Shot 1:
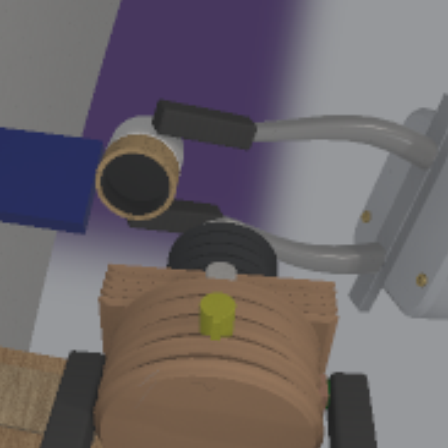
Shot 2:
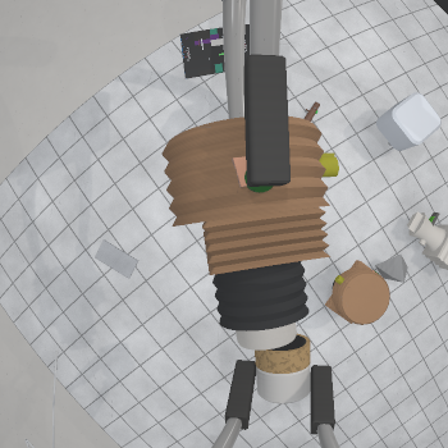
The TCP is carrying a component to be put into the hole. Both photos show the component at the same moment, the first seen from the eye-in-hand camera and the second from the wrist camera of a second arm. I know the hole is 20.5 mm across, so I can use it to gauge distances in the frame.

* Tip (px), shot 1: (224, 246)
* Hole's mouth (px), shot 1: (135, 184)
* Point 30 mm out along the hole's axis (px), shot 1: (116, 242)
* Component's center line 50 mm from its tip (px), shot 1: (212, 385)
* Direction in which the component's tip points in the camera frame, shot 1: [0.06, -0.64, 0.76]
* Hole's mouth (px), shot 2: (282, 341)
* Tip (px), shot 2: (267, 338)
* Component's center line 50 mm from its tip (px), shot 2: (247, 186)
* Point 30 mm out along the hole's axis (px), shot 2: (279, 271)
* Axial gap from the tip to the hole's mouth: 12.0 mm
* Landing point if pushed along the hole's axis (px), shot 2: (269, 371)
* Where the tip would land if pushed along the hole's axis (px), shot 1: (226, 223)
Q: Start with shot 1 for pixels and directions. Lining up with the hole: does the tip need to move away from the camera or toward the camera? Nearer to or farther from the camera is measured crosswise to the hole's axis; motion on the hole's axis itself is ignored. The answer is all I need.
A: Toward
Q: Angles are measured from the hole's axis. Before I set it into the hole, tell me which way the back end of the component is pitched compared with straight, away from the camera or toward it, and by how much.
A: Away from the camera by 5°
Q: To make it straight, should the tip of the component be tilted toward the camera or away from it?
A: The tip should be tilted 5° away from the camera.
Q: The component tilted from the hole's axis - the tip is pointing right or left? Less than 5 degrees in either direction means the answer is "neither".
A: neither
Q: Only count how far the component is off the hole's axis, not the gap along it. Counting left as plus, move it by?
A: 28.2 mm
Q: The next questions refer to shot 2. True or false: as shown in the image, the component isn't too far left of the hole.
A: False
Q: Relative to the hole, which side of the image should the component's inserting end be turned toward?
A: Left
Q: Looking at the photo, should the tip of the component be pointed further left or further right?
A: It should be pointed further left.
